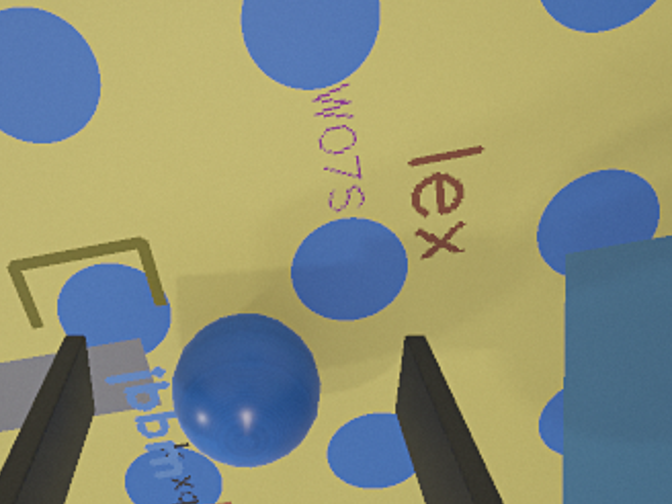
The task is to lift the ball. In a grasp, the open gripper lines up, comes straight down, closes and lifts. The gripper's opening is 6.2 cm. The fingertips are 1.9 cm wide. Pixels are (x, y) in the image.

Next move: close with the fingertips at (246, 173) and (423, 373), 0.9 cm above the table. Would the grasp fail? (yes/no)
yes
